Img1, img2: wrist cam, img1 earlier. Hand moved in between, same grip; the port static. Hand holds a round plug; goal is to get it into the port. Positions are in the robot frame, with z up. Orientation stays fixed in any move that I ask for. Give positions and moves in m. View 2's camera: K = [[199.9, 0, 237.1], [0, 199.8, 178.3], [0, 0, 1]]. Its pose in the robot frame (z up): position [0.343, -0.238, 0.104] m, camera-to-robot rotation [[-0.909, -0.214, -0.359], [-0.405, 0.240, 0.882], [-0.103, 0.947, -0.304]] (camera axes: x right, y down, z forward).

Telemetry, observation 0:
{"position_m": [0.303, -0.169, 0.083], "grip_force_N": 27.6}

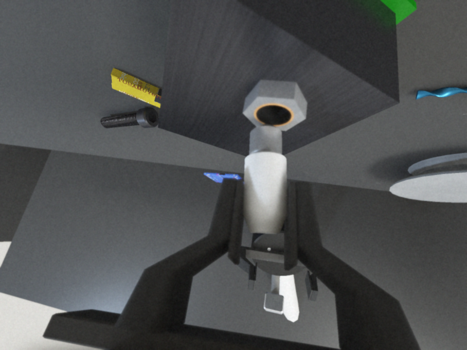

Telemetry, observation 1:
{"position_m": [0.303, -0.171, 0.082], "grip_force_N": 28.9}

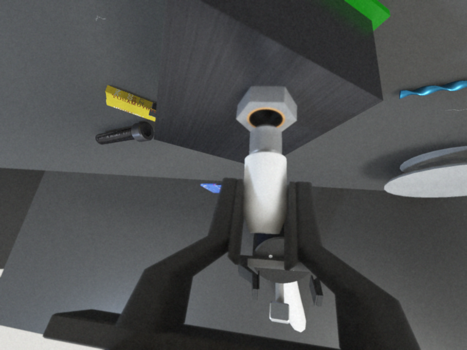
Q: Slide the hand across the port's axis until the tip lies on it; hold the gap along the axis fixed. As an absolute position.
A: [0.305, -0.174, 0.082]

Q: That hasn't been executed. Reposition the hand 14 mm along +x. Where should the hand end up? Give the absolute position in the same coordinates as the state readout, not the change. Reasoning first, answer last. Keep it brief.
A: Now at [0.303, -0.171, 0.082]
Move by [0.014, 0.000, 0.000]
x: 0.303 + 0.014 = 0.317
y: -0.171 + 0.000 = -0.171
z: 0.082 + 0.000 = 0.082
Answer: [0.317, -0.171, 0.082]

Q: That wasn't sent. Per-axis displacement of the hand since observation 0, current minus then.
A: [0.000, -0.002, -0.001]
